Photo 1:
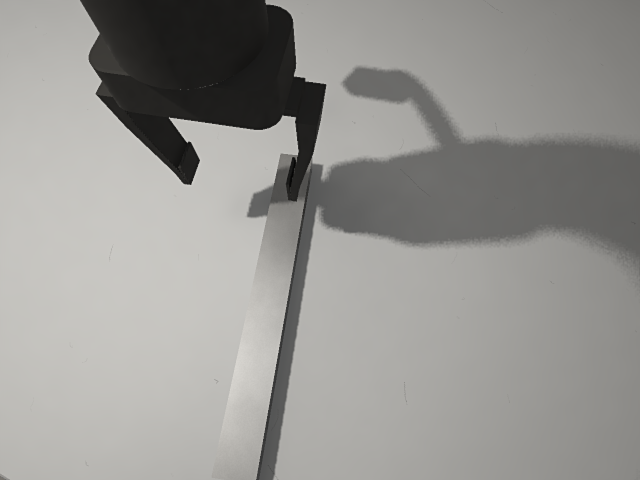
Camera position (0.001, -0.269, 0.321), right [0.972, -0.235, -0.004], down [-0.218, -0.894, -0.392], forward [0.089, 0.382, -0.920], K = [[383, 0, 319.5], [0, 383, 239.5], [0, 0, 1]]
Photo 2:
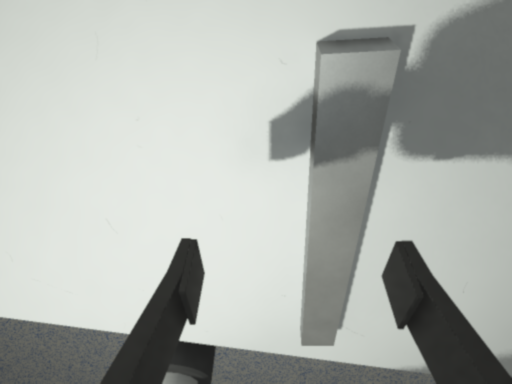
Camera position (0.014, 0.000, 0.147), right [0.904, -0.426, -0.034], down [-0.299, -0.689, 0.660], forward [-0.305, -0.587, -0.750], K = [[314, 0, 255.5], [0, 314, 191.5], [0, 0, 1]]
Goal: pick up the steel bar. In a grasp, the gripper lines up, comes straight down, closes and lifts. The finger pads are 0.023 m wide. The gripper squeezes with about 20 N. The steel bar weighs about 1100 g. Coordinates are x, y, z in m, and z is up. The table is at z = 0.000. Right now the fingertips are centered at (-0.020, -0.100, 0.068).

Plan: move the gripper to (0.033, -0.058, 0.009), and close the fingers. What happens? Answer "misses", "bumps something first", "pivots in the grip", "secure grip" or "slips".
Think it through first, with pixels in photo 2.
Open fingertips: (278, 58) and (461, 55)
Their height above the table: 0.009 m
Way in: clear.
The fingers overlap it by 0.009 m from their tips.
Width at the pads: 0.030 m
Once gripped, the pads press on it head-on.
Weight: about 1100 g
Center of mass: (328, 250), 0.128 m horizontally from the middle of where it's gripped
That's more twist than the pads can resist.
Answer: pivots in the grip

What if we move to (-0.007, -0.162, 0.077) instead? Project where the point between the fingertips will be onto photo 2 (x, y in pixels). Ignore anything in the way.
(363, 338)

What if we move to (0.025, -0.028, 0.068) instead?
(362, 34)

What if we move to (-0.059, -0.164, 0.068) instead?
(268, 337)

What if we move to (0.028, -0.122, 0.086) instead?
(442, 301)
